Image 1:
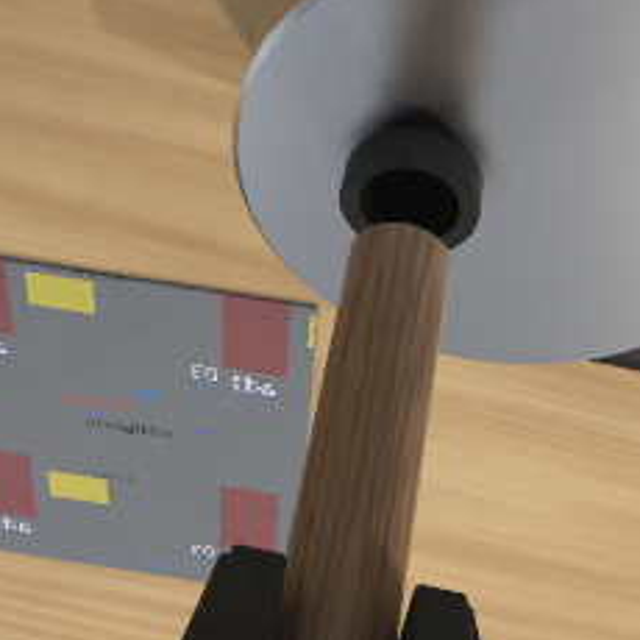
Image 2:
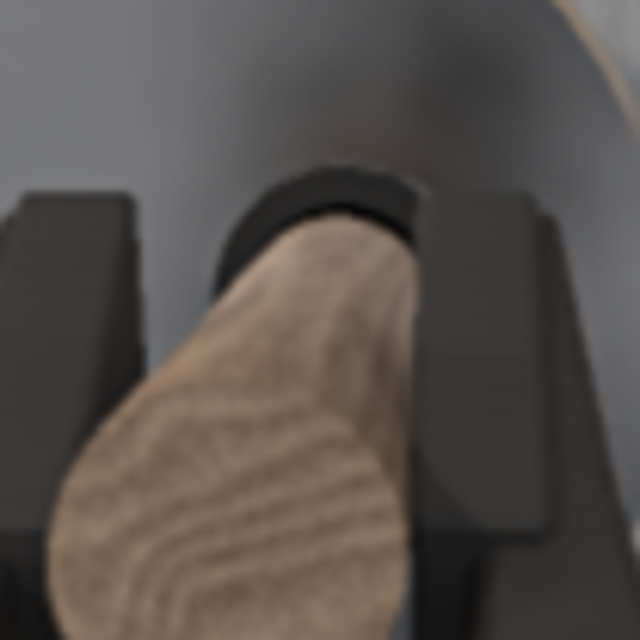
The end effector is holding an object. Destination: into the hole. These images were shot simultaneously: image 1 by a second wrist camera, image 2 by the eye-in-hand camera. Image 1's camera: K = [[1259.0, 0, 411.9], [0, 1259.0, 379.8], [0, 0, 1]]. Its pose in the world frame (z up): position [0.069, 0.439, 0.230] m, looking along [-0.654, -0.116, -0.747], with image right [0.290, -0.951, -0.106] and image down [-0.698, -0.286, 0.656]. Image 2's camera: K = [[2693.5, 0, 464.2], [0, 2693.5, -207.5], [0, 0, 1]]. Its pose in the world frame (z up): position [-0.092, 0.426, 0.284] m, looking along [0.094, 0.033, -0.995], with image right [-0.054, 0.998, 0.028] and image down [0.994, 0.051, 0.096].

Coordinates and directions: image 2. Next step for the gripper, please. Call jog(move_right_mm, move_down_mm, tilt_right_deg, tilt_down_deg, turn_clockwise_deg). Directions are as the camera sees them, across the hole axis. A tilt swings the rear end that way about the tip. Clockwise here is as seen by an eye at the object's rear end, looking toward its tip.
jog(0.0, -0.2, 0, 0, 0)
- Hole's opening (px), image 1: (409,206)
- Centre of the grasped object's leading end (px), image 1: (400,259)
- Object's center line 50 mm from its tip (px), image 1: (344,575)
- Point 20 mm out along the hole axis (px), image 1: (390,310)
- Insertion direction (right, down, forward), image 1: [0.12, -0.78, 0.61]
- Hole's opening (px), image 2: (343,298)
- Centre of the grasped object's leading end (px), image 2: (336,315)
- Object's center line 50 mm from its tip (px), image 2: (294,409)
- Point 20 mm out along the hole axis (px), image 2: (330,326)
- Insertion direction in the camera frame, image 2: [0.00, 0.09, 1.00]
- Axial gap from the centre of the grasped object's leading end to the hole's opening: 0.011 m
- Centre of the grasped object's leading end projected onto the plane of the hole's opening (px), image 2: (343,301)
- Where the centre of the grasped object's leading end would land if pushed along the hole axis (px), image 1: (409,205)
